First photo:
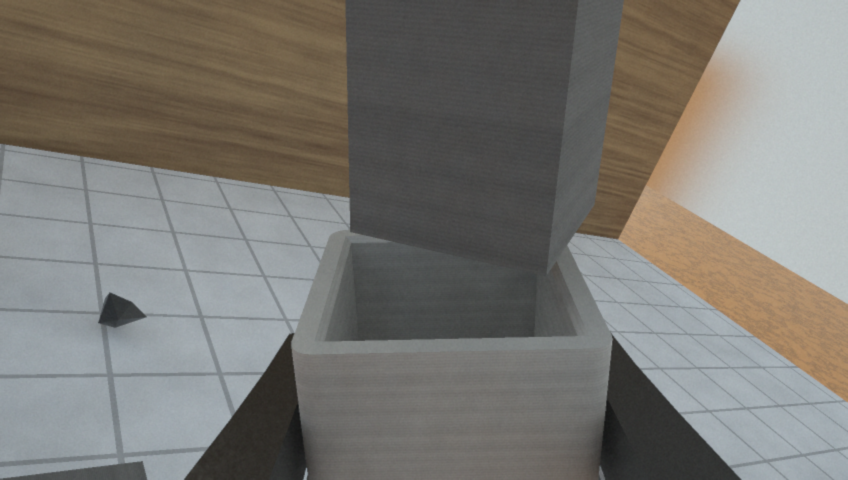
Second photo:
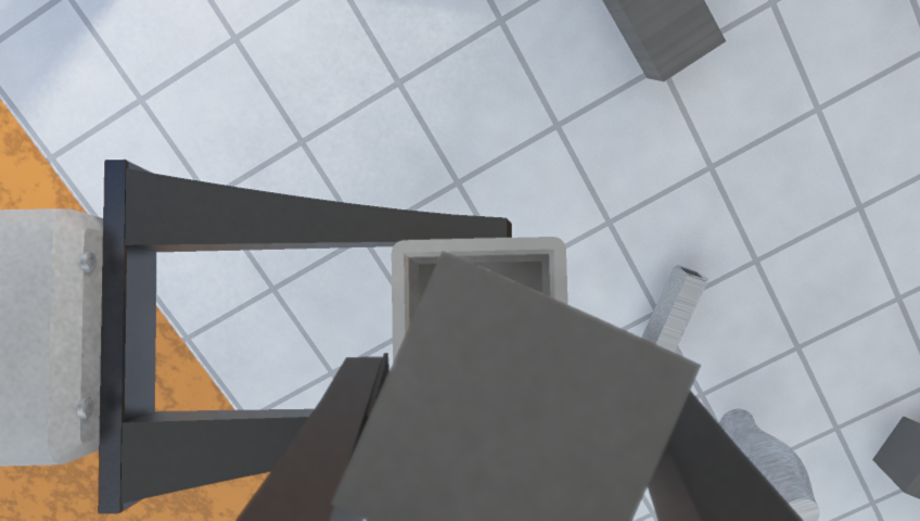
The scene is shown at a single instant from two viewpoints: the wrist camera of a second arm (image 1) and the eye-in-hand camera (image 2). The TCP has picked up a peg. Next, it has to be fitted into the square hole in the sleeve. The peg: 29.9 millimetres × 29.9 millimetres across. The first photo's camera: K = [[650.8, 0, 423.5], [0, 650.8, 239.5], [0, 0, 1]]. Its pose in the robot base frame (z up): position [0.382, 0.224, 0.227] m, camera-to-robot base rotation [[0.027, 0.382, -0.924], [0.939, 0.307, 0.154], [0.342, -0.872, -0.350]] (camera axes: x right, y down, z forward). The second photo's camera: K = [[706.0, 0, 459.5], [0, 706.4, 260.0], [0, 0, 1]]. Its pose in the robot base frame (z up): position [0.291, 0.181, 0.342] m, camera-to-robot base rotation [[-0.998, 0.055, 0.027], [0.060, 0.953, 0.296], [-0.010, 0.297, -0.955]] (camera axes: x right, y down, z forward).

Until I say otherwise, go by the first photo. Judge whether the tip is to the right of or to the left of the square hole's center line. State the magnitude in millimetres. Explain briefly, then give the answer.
Tip at (480,217), square hole at (447,277)
Gap along the axis ≈ 7.5 mm
Pushed straight in, it lands at (479,260)
Its miss has a component of 32.8 px to the right
Scale that way ≈ 6.3 px/mm
Offset = 32.8 / 6.3 = 5.2 mm
Answer: 5.2 mm right

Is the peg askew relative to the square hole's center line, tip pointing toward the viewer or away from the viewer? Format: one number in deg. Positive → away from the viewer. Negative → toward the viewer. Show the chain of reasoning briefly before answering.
If it were straight, the peg would be seen about 69° from end-on
It's seen about 68° from end-on
Its tail end leans 69 - 68 = 1° toward the viewer, so its tip points away from the viewer
Answer: 1

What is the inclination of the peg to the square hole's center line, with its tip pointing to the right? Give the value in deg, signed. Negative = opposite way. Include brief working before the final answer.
Tip at (480,217)
30 mm back along its center line: (493,18)
If it were straight, that would be at (481,18)
The difference has a component of 12.1 px to the right
At about 7.16 px/mm, that's 12.1 / 7.16 = 1.7 mm
Its tail end leans asin(1.7 / 30) = 3° that way, so its tip points to the left
Answer: -3

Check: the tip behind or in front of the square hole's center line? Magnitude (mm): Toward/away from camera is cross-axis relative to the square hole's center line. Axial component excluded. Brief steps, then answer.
Tip at (480,217), square hole at (447,277)
Gap along the axis ≈ 7.5 mm
Pushed straight in, it lands at (479,260)
Its miss has a component of 17.5 px away from the viewer
Scale that way ≈ 2.73 px/mm
Offset = 17.5 / 2.73 = 6.4 mm
Answer: 6.4 mm behind

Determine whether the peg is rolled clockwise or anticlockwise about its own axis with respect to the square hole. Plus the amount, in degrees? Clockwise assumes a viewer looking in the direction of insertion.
25 degrees clockwise

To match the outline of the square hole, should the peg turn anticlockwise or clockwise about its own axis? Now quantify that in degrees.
25 degrees anticlockwise

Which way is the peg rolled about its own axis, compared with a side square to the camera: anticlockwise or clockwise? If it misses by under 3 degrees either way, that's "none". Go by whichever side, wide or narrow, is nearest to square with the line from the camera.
Clockwise

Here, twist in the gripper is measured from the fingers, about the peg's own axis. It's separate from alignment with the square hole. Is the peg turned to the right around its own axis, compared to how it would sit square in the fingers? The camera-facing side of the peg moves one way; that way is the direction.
No
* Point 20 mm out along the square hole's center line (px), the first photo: (445,151)
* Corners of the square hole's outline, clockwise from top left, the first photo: (350,237), (538,233), (579,332), (322,337)
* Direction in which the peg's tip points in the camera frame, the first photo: [-0.03, 0.91, 0.41]
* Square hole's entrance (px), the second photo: (480,326)
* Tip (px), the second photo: (507,350)
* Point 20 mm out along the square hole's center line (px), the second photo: (478,327)
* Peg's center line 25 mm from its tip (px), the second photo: (508,365)
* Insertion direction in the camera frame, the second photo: [0.04, 0.08, 1.00]
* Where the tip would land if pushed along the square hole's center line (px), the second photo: (506,349)
